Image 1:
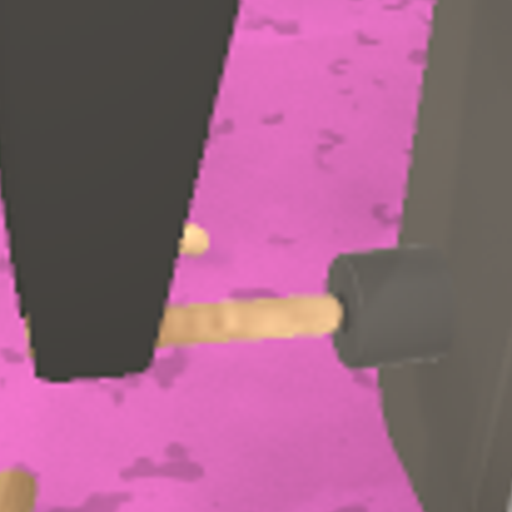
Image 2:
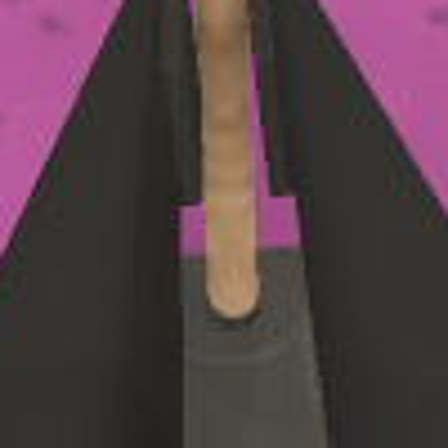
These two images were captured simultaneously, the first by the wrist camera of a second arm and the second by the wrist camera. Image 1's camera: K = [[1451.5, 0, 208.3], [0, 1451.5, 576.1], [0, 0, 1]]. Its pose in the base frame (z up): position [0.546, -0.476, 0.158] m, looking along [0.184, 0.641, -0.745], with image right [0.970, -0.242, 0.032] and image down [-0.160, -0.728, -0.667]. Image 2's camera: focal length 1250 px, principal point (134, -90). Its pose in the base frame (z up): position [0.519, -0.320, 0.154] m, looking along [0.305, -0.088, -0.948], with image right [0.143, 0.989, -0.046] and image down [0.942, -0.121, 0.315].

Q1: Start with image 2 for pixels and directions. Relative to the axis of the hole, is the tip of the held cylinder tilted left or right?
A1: left
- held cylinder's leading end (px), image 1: (341, 313)
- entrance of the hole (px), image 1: (342, 313)
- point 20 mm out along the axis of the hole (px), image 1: (200, 331)
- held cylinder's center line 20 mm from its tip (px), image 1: (196, 324)
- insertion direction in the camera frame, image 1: [0.97, -0.16, 0.18]
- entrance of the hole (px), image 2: (233, 313)
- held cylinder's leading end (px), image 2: (233, 312)
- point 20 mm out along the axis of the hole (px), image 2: (211, 156)
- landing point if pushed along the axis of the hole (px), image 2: (234, 314)
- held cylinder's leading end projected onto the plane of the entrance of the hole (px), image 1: (342, 312)
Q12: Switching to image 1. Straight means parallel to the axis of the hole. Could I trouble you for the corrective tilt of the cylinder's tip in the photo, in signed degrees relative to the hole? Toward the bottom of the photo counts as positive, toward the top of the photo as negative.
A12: -3°
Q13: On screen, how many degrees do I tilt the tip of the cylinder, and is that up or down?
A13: 3°, up
